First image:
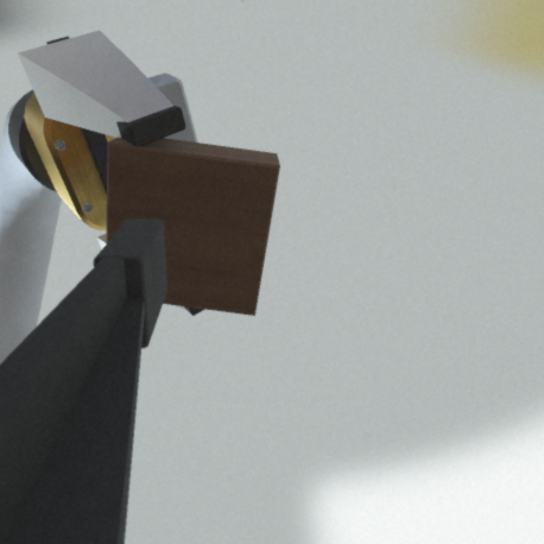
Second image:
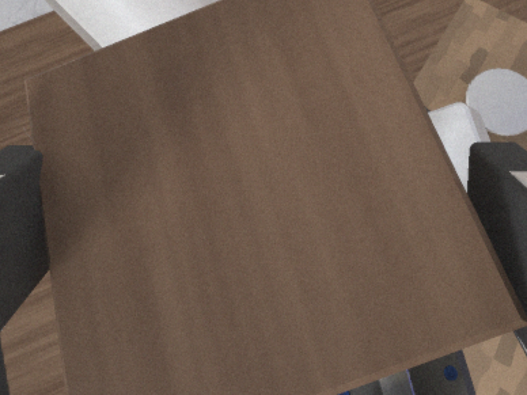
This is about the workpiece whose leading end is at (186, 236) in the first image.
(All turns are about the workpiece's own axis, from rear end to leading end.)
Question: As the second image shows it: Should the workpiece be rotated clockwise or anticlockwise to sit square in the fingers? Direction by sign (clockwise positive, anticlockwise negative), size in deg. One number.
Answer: 19

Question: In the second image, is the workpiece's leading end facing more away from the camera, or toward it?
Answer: Away

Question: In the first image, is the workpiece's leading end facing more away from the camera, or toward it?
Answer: Toward

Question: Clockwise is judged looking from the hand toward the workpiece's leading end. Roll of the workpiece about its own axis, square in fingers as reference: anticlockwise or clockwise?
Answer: Anticlockwise
